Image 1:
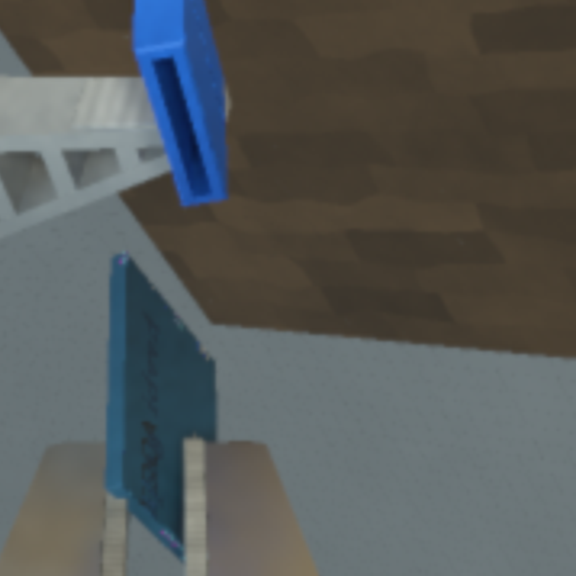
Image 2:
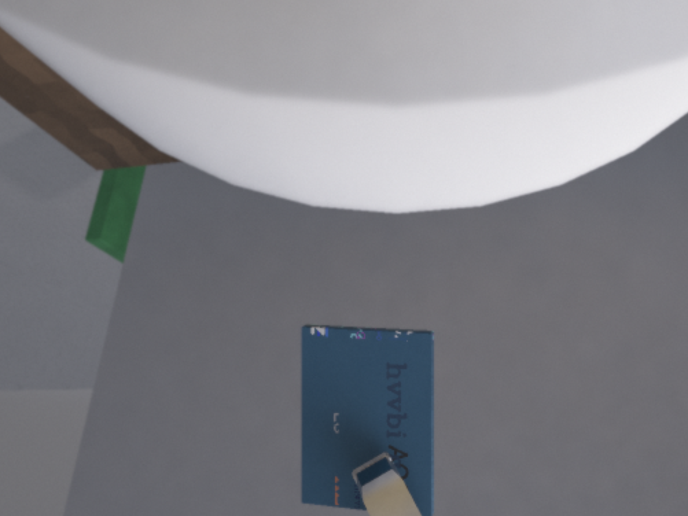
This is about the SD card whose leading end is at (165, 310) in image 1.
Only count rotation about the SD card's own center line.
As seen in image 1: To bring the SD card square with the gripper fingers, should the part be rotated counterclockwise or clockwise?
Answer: clockwise
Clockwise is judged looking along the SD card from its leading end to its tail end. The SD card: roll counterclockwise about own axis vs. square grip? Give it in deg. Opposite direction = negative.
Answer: -26.4
